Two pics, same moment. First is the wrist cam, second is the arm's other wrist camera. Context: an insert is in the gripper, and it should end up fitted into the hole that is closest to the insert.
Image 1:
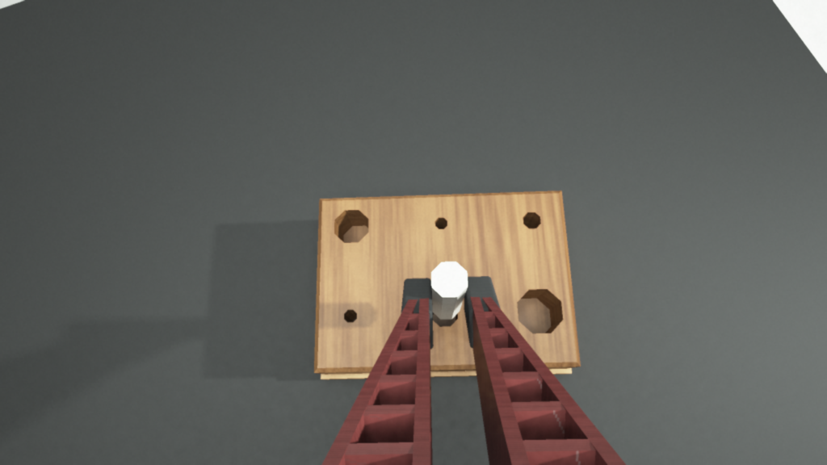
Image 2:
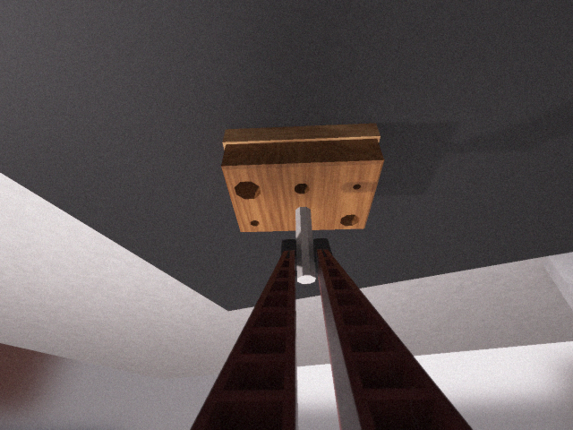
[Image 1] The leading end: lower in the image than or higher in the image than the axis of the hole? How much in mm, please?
higher, 0.1 mm

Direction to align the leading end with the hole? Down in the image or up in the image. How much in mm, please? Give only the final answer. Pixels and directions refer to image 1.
down, 0.1 mm

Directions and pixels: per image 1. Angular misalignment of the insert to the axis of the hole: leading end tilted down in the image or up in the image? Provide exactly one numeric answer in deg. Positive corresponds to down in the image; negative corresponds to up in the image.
0.0
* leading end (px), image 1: [445, 305]
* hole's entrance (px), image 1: [444, 313]
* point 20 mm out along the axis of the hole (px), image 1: [445, 305]
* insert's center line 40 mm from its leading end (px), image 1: [448, 283]
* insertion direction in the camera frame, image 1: [0.04, 0.28, 0.96]
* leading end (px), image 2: [303, 211]
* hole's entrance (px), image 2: [301, 188]
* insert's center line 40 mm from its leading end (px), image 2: [305, 269]
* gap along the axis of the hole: 19.8 mm
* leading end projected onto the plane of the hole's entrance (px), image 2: [301, 188]
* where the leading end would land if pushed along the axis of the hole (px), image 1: [444, 313]

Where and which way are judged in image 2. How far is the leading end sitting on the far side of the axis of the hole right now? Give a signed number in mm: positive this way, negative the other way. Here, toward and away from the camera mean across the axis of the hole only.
0.1
